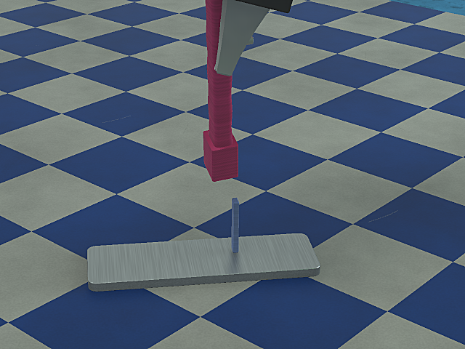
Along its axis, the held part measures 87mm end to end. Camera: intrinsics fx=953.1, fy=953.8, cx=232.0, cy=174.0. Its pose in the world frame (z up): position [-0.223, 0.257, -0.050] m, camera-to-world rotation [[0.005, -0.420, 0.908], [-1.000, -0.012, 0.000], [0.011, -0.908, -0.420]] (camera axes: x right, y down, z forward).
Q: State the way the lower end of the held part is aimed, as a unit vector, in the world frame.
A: [0.26, -0.01, -0.97]

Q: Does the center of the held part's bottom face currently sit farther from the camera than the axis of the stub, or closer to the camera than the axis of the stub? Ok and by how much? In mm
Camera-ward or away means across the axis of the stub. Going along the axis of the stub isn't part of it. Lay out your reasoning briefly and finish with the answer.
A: Lower end at (221, 169), stub at (235, 199)
Gap along the axis ≈ 12.9 mm
Pushed straight on, it lands at (220, 197)
Its miss has a component of 1.8 px farther from the camera
Scale that way ≈ 1.05 px/mm
Offset = 1.8 / 1.05 = 1.7 mm
Answer: Farther, 1.7 mm

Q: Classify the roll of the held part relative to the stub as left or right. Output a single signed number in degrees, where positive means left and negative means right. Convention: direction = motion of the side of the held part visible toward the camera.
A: -9

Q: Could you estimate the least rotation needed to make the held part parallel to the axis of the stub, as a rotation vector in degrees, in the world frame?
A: [1, 15, 0]

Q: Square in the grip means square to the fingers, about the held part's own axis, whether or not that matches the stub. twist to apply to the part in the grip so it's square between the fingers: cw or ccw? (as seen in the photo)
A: cw

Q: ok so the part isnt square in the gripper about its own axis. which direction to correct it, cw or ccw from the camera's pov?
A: cw

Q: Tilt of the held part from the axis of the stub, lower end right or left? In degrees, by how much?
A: Right, 1 deg

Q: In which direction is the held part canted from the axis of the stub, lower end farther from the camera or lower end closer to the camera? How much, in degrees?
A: Farther, 15 deg

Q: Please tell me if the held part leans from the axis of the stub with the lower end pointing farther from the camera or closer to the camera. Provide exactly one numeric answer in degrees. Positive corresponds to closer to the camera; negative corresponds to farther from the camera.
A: -15

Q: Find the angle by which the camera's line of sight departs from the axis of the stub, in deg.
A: 64 deg

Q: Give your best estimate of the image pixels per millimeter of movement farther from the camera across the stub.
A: 1.1

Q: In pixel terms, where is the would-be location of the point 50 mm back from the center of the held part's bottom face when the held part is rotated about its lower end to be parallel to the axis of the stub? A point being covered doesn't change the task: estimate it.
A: (221, 54)
